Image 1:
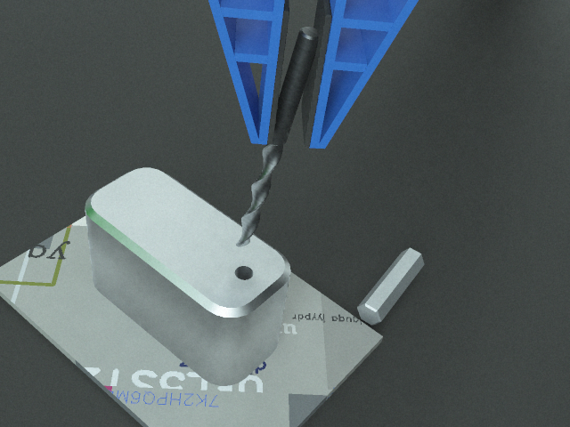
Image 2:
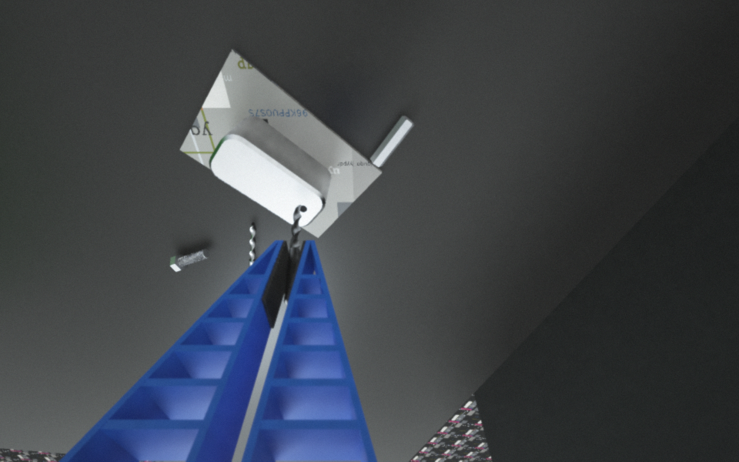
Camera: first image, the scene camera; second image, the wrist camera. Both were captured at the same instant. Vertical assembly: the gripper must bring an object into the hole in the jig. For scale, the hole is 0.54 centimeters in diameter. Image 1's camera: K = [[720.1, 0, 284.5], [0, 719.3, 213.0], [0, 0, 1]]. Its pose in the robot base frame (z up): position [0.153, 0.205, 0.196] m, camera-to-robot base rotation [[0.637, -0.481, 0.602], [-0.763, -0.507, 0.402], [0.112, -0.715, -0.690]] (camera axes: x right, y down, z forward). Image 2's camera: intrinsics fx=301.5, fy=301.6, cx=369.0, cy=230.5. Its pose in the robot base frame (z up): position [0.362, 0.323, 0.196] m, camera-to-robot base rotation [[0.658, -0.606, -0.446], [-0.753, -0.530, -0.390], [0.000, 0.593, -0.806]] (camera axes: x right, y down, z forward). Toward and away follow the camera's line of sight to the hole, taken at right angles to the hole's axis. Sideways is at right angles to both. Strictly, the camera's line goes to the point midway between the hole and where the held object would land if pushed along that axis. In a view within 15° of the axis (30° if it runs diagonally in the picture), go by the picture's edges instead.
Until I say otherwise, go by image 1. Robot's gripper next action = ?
Tilt the object's rear end 8.2° left, pivoting on its leading end. Shift the object 1.2 mm right and 5.3 mm towards the camera. Then slide it straight in.
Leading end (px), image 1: (243, 242)
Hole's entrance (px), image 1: (244, 272)
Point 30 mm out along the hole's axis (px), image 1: (252, 196)
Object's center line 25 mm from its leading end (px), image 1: (263, 180)
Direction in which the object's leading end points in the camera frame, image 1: [-0.25, 0.69, 0.68]
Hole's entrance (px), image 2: (302, 208)
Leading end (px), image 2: (298, 207)
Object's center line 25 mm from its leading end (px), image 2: (296, 233)
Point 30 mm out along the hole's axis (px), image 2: (292, 238)
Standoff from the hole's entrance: 6.8 mm
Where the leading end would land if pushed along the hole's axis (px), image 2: (300, 201)
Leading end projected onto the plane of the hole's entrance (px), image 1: (241, 258)
